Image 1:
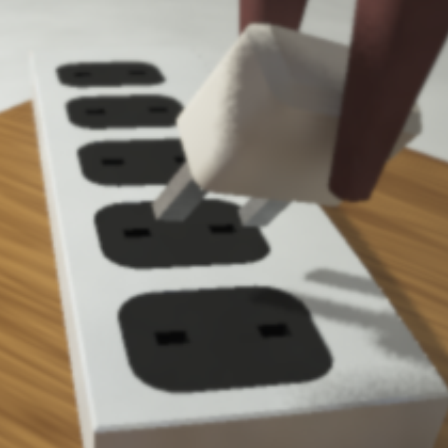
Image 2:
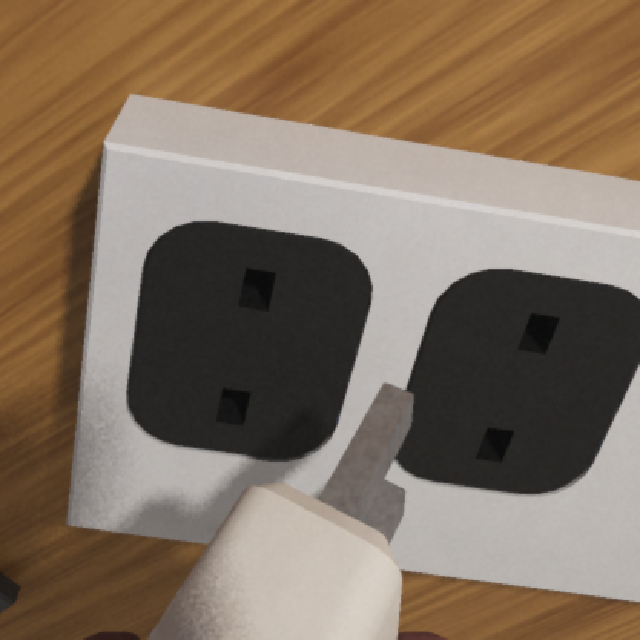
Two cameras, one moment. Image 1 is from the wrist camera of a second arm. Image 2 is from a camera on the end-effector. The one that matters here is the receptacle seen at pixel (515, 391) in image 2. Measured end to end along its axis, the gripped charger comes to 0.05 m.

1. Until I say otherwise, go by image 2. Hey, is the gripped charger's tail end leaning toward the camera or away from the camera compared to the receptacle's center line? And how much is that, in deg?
away, 4°
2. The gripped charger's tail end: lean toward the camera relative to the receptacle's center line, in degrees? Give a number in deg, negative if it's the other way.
-4
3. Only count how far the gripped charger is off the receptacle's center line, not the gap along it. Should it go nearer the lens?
No
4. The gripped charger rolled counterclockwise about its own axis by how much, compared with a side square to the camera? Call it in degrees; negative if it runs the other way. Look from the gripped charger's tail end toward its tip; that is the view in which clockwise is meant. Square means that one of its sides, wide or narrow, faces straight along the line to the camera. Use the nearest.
12
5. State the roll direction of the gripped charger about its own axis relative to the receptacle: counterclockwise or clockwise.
counterclockwise
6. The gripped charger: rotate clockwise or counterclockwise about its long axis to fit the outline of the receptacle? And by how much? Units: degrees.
clockwise, 10°
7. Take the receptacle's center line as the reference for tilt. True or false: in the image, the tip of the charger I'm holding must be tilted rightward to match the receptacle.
False
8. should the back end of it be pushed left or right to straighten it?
right
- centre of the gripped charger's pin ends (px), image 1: (210, 216)
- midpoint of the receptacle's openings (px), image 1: (180, 230)
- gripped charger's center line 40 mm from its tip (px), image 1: (317, 103)
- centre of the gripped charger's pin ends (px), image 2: (396, 450)
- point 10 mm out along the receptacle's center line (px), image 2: (536, 437)
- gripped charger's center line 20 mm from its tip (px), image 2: (328, 584)
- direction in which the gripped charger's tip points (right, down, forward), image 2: [0.51, -0.56, 0.65]
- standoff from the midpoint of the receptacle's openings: 15.6 mm
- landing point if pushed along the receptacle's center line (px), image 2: (380, 376)
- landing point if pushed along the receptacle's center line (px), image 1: (204, 276)
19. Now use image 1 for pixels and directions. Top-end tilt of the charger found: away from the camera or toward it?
The top end is tilted 23° toward the camera.
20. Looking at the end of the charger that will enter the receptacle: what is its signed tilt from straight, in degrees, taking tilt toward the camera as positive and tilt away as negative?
-23°
